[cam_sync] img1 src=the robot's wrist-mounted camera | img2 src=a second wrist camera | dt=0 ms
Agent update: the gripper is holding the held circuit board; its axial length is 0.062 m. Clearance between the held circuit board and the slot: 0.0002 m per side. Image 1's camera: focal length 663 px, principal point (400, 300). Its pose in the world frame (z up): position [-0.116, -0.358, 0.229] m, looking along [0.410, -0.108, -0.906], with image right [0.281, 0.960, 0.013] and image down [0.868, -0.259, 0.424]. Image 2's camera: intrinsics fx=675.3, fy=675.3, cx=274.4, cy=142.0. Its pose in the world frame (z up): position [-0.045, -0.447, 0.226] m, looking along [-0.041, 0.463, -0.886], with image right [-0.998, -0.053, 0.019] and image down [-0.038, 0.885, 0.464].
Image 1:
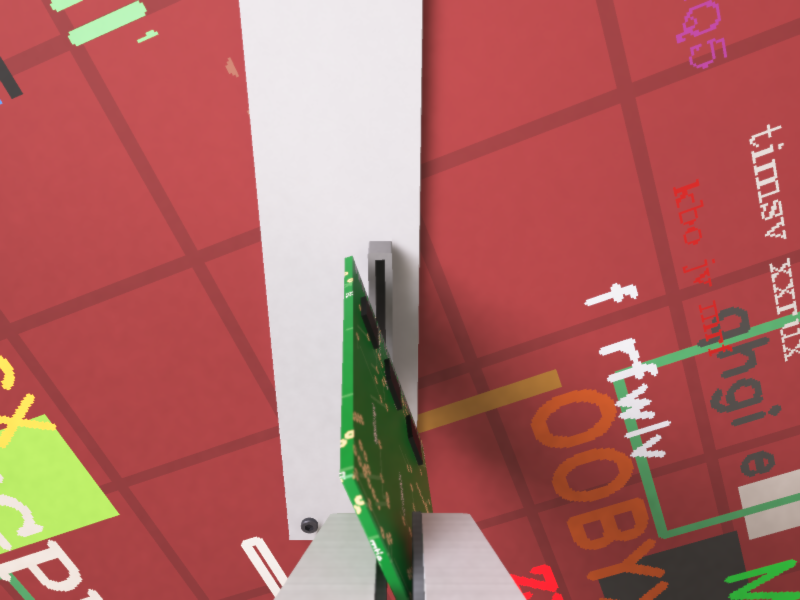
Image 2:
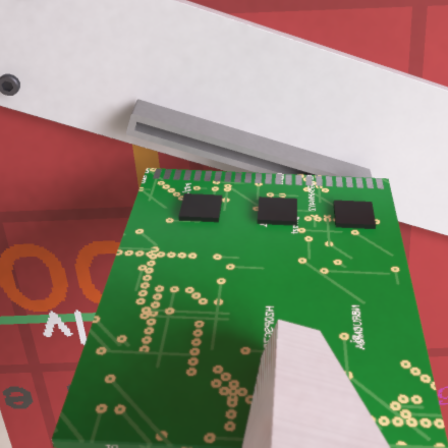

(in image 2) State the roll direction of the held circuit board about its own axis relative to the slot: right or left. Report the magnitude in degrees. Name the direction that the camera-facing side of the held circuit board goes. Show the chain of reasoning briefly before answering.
Across its leading end, its midline runs from (149, 170) to (385, 181)
Matched to the slot, that would run from (152, 140) to (376, 209)
So it's rolled about 17° left
Answer: 17 degrees left

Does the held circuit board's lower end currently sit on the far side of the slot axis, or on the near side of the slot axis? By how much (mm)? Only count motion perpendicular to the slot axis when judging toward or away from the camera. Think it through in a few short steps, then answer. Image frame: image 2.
Image 2: leading end at (267, 176), slot at (253, 160)
Image 1: leading end at (386, 357), slot at (381, 366)
Let g be the gap along the axis, d the offset away from image 2's camera, and s the offset to the right in image 2
s ≈ 2.8 mm
In image 2 it looks 3.0 mm out along the axis: 0.49 g + 0.87 d - 0.02 s = 3.0
In image 1 it looks -1.7 mm out along the axis: 0.51 g - 0.3 d - 0.8 s = -1.7
Solving: g = 2.3 mm, d = 2.2 mm
Answer: 2.2 mm to the far side

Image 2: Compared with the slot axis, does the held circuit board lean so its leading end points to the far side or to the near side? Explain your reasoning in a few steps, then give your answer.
If it were straight, the held circuit board would be seen about 30° from end-on
It's seen about 33° from end-on
Its tail end leans 33 - 30 = 3° to the far side, so its leading end points to the near side
Answer: near side

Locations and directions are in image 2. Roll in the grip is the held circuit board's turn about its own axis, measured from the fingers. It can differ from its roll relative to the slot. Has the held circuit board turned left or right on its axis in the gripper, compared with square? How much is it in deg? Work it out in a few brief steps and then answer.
Across its leading end, its midline runs from (149, 170) to (385, 181)
Square in the fingers, that would run from (152, 140) to (376, 209)
So it's rolled about 17° left
Answer: 17 degrees left

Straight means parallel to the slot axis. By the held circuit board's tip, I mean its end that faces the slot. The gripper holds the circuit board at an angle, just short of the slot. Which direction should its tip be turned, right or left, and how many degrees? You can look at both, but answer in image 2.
Left, 2 degrees

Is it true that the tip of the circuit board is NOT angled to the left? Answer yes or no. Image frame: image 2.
yes
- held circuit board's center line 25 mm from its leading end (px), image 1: (393, 432)
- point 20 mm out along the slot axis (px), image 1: (380, 421)
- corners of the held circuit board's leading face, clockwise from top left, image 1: (345, 259), (353, 257), (422, 442), (415, 444)
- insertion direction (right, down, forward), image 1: [-0.01, -0.42, 0.91]
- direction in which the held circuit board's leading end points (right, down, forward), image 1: [-0.07, -0.45, 0.89]
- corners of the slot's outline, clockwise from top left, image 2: (137, 121), (366, 189), (362, 197), (135, 130)
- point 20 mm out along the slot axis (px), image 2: (252, 216)
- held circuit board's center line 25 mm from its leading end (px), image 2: (262, 256)
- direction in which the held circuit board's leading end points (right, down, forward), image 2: [0.02, -0.50, 0.87]
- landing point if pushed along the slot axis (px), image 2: (267, 170)
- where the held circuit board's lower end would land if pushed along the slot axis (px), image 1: (386, 352)

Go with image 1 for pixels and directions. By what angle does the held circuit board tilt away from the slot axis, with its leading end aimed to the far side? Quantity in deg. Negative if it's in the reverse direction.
-1

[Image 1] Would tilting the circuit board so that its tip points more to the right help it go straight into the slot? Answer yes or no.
yes
